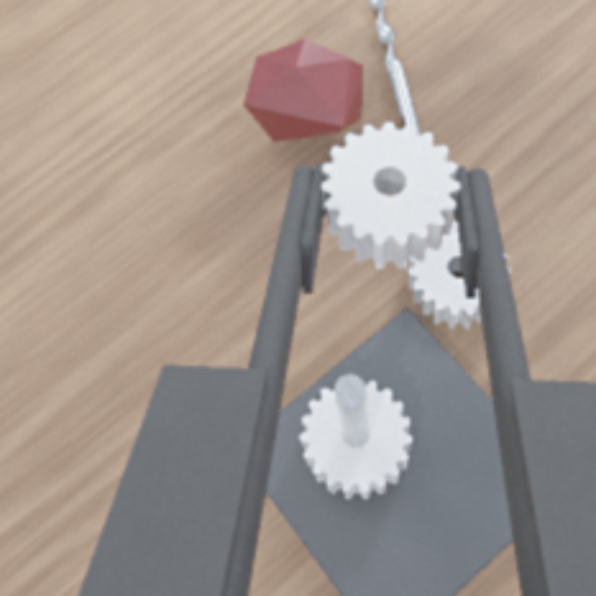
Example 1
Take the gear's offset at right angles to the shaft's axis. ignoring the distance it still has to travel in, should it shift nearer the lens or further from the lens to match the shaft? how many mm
nearer the lens, 35.6 mm

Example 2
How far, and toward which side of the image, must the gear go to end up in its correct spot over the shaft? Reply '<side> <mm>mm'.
left 9.9mm
